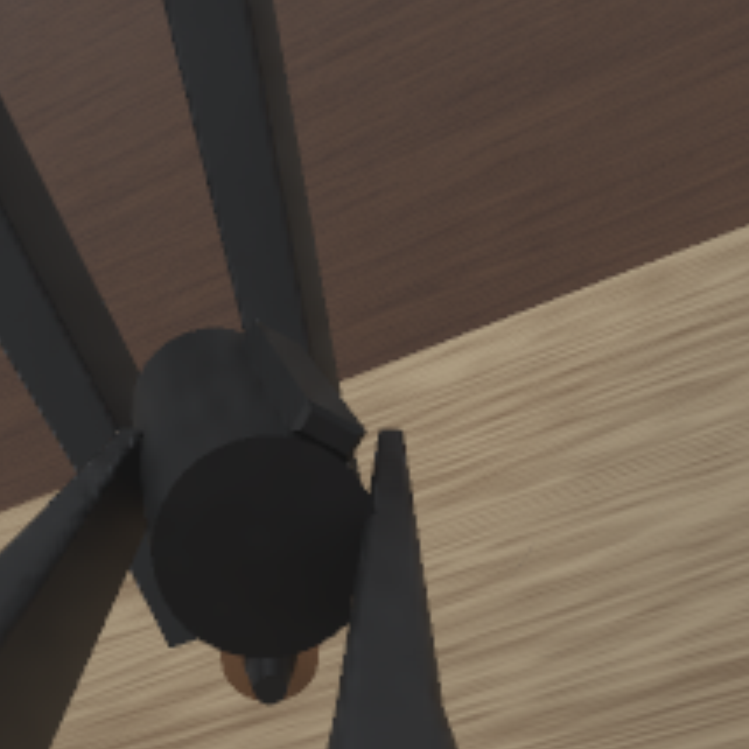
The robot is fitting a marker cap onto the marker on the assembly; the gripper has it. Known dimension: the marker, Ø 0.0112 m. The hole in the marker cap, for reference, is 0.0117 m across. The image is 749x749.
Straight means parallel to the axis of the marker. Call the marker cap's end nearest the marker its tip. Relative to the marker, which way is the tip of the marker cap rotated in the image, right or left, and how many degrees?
Left, 5 degrees
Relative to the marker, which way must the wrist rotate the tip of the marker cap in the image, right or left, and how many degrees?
Right, 5 degrees
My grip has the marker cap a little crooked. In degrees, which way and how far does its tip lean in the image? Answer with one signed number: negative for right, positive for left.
5°
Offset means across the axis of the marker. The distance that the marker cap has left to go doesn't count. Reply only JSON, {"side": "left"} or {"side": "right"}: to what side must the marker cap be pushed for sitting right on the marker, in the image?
{"side": "right"}
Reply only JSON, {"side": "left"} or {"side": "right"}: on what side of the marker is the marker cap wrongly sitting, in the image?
{"side": "left"}
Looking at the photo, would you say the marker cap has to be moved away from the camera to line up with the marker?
Yes
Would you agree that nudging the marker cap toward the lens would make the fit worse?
Yes
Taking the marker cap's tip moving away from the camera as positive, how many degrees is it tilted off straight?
11°
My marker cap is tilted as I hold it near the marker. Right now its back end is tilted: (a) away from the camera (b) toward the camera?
b
